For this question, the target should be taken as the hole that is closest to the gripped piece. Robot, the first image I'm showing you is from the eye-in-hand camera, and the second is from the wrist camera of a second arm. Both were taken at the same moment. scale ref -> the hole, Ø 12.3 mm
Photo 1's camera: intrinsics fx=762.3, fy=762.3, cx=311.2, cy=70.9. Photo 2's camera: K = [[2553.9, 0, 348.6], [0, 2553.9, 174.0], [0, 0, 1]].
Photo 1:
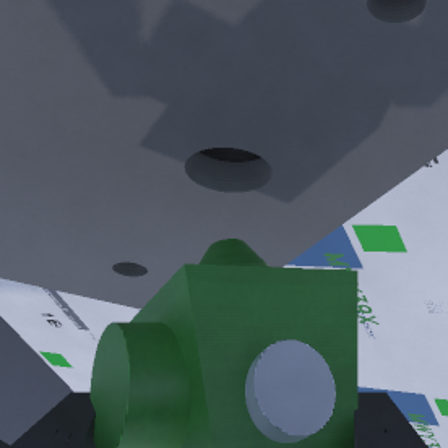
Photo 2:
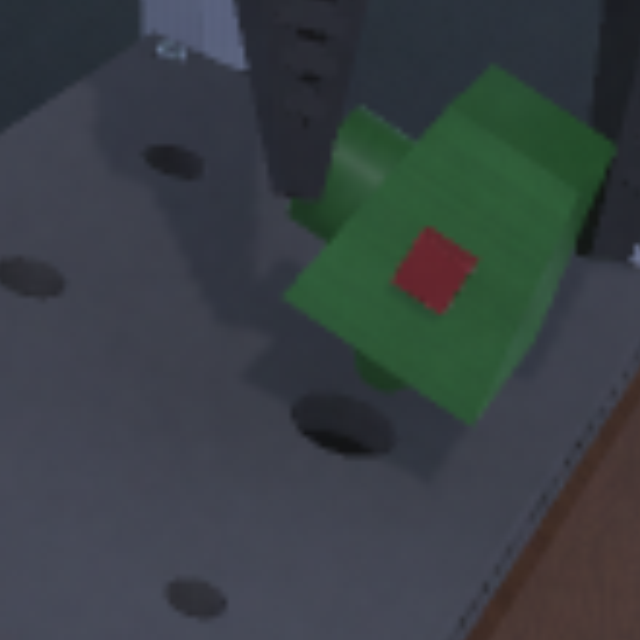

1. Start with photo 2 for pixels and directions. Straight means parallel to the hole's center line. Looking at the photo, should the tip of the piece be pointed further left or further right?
It should be pointed further right.
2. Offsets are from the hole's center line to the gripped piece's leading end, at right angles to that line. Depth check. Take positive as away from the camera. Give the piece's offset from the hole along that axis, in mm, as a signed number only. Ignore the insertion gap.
-4
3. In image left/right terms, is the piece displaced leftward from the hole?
No
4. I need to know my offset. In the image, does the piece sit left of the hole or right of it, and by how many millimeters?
Right of it, 2 mm
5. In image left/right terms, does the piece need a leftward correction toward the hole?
Yes
